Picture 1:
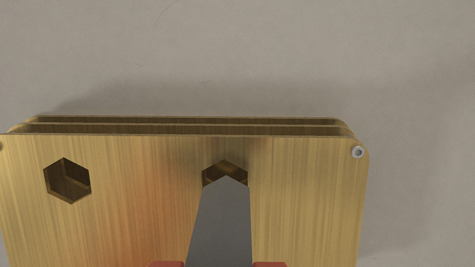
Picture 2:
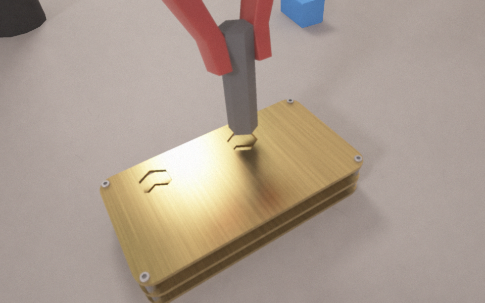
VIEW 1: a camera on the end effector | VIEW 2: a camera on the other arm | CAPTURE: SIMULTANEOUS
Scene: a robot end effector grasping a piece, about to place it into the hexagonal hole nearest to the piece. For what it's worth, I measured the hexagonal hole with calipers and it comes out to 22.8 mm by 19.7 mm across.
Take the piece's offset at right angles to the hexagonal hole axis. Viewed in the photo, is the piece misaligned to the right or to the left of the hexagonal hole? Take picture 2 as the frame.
Right

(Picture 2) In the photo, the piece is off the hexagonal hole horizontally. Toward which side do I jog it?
The left side

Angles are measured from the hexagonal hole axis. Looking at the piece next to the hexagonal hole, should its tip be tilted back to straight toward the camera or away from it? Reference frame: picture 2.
Its tip should be tilted back away from the camera.
